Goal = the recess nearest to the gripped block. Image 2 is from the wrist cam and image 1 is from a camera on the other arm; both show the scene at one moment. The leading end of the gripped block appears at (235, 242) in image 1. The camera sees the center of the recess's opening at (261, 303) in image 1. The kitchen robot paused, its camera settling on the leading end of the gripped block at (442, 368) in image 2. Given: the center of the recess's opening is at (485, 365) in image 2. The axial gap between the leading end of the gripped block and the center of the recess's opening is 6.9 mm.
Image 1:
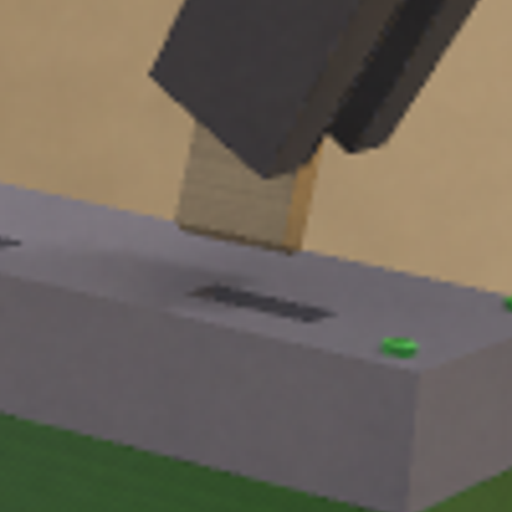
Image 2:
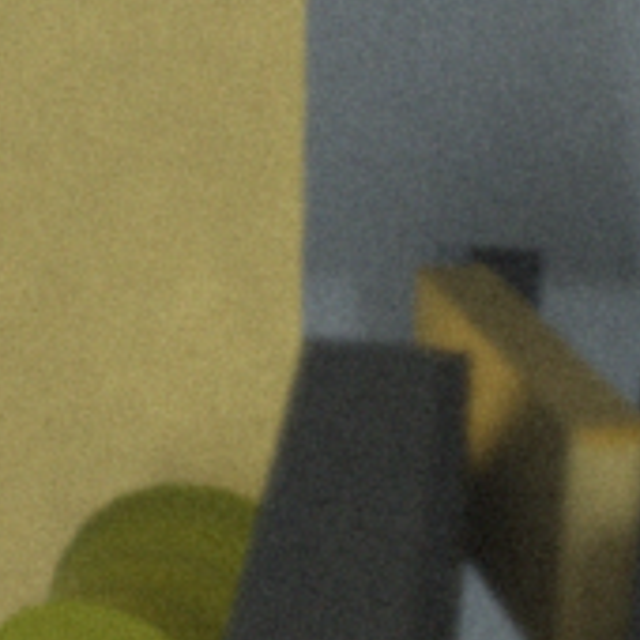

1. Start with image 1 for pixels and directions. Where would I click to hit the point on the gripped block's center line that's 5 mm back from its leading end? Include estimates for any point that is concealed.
(245, 199)
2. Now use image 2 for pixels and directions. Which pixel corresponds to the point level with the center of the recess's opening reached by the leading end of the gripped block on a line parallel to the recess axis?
(445, 332)
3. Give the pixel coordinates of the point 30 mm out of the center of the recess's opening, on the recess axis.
(480, 561)
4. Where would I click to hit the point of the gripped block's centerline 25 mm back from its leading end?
(578, 528)
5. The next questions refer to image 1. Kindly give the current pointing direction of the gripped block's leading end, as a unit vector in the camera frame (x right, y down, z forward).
[-0.23, 0.97, 0.11]
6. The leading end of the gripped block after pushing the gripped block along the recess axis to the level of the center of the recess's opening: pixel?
(232, 303)
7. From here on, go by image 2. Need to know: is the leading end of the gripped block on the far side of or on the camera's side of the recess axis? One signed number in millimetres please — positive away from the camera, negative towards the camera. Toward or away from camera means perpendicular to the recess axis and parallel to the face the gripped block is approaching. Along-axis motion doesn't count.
-2.2
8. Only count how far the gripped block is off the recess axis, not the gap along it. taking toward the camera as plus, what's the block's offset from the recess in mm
+2.2 mm
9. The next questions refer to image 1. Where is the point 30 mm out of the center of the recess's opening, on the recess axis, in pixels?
(278, 34)
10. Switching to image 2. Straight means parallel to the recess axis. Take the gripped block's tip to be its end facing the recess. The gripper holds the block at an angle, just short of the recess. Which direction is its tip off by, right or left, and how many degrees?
Left, 18 degrees
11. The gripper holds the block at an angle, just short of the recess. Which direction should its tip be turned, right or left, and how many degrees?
Right, 18 degrees
